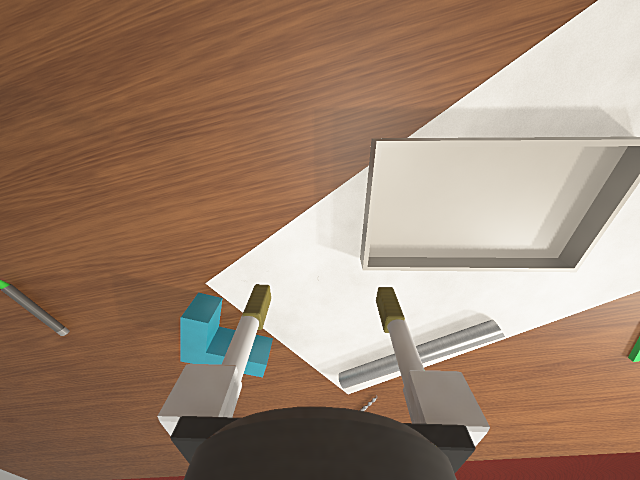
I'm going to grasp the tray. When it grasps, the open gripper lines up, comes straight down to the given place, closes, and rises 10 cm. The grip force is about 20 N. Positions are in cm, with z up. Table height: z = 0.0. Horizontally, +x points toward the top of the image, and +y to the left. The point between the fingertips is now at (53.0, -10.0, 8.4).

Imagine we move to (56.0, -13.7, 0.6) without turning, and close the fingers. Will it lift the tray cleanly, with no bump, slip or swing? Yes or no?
Yes
